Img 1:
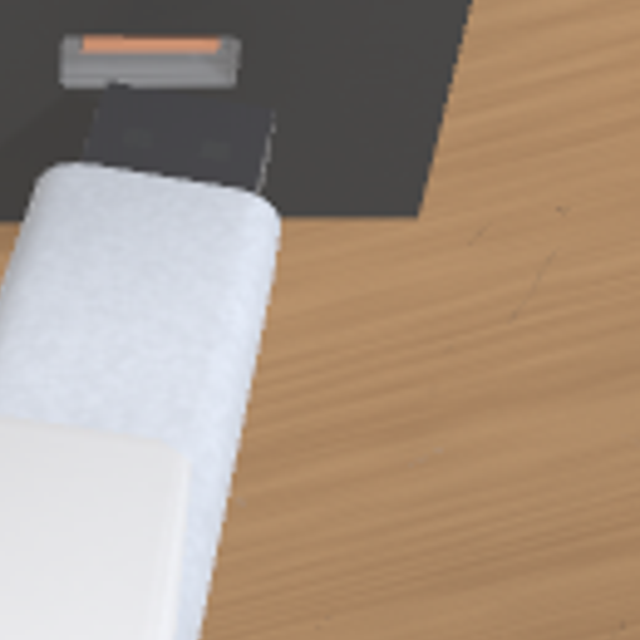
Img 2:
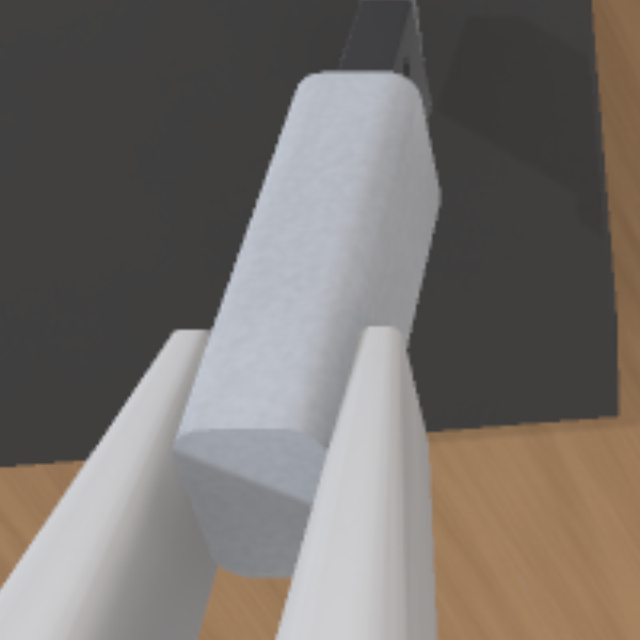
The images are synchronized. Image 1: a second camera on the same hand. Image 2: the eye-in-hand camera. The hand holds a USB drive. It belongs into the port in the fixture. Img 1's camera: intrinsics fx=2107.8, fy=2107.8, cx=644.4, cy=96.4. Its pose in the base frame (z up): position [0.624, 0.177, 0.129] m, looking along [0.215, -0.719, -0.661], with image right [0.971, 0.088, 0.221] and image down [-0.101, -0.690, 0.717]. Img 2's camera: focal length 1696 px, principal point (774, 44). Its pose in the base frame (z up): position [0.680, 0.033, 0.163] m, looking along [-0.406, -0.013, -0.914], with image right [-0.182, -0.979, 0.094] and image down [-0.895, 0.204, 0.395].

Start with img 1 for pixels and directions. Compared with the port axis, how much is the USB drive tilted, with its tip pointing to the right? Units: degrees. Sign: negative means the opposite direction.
14
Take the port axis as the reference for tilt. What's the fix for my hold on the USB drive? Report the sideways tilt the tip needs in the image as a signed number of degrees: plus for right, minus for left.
-14°
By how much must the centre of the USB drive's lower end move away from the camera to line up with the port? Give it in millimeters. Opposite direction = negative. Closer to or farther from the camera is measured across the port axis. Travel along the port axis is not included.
-1.3
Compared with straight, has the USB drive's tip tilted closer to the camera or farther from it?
Farther from the camera.
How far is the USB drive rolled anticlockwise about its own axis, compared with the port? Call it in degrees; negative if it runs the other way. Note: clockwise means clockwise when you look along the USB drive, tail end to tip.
0
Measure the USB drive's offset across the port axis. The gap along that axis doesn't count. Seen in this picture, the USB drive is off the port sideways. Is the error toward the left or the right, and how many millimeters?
Toward the right, 2.2 mm
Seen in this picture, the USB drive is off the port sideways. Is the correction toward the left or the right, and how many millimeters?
Toward the left, 2.2 mm
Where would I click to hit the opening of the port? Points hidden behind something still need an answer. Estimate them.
(151, 61)
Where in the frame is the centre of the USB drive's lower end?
(188, 117)
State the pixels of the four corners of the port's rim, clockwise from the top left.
(63, 35), (241, 38), (234, 86), (59, 85)
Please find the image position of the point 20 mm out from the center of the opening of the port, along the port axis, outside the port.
(171, 275)
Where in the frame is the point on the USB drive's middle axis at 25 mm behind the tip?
(119, 368)
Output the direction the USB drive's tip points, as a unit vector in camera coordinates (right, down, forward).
[0.00, -0.62, 0.79]
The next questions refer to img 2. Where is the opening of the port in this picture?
(395, 57)
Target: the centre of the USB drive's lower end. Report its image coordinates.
(397, 52)
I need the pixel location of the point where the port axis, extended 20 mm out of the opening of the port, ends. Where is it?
(368, 156)
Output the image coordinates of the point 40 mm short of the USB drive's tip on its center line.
(296, 407)
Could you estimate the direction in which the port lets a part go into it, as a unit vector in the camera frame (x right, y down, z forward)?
[-0.09, -0.40, 0.91]
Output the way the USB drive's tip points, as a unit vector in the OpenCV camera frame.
[0.00, -0.62, 0.79]
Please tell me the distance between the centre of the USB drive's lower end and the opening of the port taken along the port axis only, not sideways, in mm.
4.6 mm
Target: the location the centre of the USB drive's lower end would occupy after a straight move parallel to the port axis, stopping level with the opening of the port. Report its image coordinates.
(402, 32)
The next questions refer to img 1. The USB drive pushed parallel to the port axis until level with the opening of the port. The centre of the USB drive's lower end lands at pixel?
(183, 71)
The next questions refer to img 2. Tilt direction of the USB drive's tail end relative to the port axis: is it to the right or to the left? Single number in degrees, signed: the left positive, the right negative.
0
